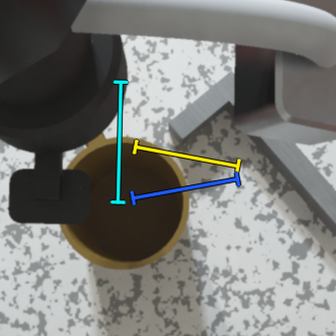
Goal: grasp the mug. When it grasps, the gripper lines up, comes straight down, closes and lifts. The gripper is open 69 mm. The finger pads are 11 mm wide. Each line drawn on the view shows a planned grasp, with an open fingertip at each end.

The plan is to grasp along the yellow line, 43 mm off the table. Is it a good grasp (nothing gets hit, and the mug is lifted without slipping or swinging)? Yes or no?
No
